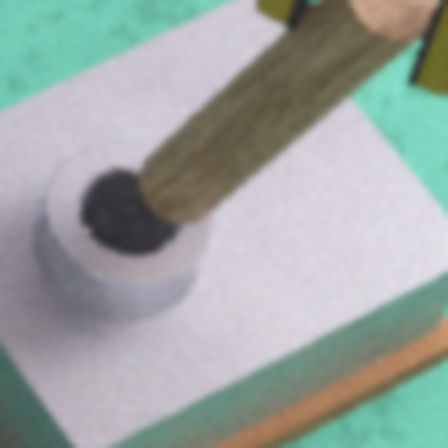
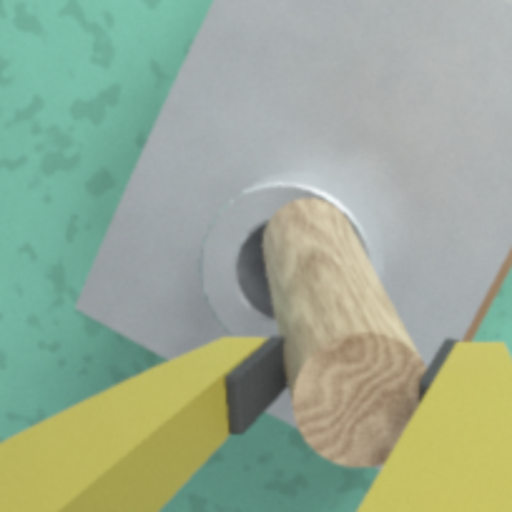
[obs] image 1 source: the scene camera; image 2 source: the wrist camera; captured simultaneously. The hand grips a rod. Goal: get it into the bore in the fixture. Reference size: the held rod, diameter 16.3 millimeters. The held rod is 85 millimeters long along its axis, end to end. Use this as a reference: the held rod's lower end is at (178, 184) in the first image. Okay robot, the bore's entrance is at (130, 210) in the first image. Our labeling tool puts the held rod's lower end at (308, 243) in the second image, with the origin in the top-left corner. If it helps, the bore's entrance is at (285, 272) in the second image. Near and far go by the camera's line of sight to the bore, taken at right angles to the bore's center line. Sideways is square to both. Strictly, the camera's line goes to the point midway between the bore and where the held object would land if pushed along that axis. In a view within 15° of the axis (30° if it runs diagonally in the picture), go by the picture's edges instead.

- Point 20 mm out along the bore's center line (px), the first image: (150, 156)
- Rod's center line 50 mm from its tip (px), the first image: (298, 80)
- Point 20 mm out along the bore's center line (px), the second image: (261, 299)
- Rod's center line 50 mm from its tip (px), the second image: (334, 319)
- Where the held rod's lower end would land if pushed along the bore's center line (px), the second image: (314, 237)
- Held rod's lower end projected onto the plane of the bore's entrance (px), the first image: (172, 200)
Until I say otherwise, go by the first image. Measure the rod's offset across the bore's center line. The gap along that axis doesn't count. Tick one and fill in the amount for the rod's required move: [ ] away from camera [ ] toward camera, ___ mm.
Toward camera, 5.6 mm
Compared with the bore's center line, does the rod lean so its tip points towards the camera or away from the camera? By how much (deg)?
Away, 3°
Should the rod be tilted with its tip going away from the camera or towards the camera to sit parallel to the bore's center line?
Towards
